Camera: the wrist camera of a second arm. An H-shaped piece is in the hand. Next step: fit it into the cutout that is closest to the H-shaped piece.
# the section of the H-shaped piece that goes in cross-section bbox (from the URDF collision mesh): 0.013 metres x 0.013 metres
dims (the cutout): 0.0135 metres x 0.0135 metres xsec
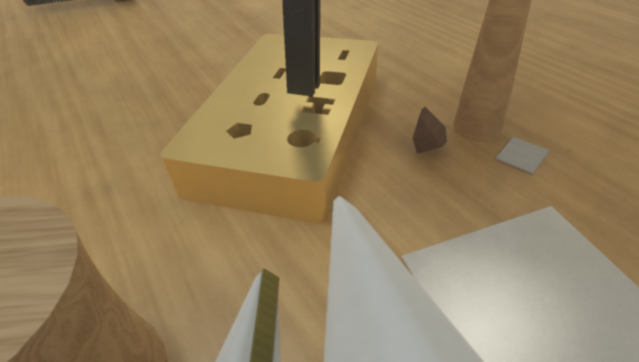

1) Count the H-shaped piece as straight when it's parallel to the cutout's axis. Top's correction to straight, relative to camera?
5° toward the camera.
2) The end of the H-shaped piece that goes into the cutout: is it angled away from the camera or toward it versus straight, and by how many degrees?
Toward the camera, 5°
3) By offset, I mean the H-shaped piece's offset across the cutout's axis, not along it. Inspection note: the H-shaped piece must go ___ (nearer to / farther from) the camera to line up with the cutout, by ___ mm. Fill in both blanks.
Nearer to, 2.8 mm
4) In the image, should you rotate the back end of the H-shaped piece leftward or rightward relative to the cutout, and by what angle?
Leftward, 4°
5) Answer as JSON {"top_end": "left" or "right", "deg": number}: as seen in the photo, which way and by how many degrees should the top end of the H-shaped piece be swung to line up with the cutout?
{"top_end": "left", "deg": 4}
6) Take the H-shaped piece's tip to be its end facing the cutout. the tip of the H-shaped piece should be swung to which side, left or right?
right
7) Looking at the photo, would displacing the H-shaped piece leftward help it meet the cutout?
No
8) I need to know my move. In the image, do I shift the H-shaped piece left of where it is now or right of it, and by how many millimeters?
Right of it, 6.4 mm
